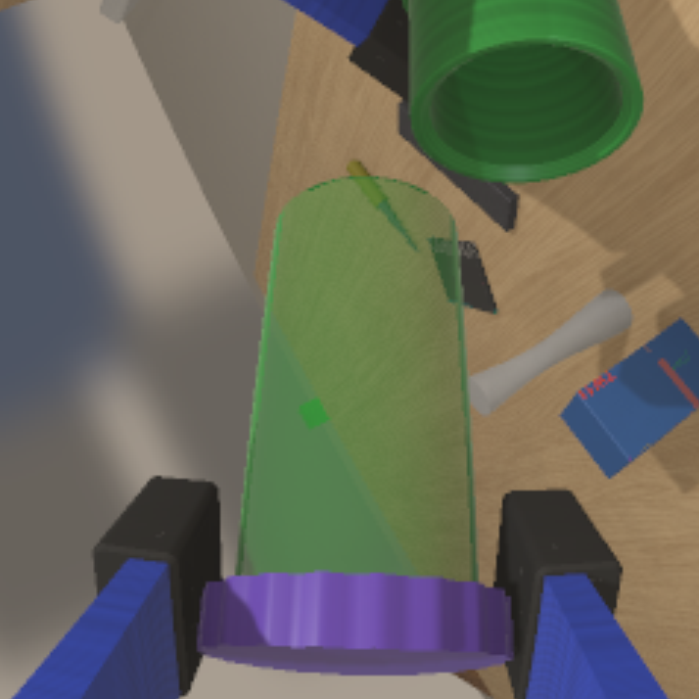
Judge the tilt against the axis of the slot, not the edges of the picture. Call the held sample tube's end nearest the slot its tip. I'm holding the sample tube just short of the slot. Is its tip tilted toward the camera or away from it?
Away from the camera.
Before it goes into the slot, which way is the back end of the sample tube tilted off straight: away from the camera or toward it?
The back end is tilted 11° toward the camera.
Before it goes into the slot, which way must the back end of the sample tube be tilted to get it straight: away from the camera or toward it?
The back end must be tilted 11° away from the camera.
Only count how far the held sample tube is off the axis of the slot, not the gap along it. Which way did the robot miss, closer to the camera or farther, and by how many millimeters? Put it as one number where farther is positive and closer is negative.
+12 mm
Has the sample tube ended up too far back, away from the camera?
Yes
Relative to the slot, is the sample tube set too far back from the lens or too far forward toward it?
Too far back from the lens, 12 mm.
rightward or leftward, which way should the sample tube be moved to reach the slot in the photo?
rightward
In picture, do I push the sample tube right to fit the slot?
Yes
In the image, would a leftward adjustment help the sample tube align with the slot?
No
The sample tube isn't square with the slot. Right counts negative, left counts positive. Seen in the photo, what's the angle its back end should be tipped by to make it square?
2°
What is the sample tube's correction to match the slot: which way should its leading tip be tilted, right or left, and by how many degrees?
Right, 2 degrees
